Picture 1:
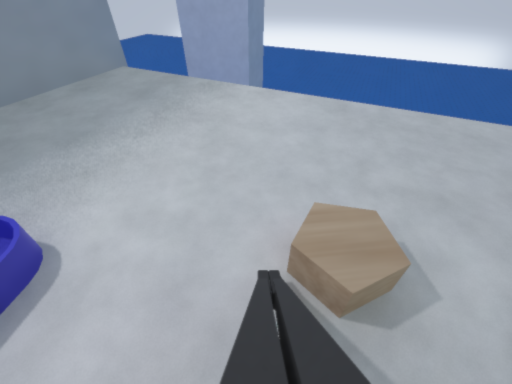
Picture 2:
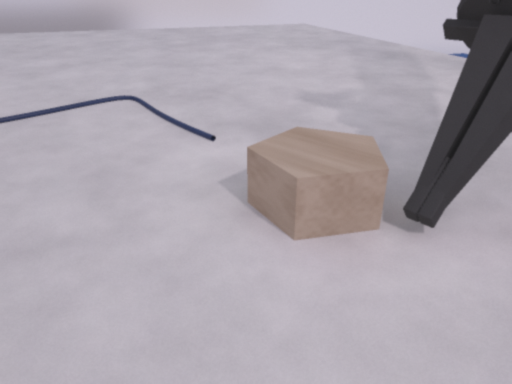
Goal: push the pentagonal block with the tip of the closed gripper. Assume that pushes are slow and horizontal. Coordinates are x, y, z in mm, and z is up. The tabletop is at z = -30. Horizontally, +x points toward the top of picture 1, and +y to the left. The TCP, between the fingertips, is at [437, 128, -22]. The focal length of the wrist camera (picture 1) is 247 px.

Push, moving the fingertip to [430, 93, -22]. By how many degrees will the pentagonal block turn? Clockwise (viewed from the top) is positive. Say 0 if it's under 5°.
-19
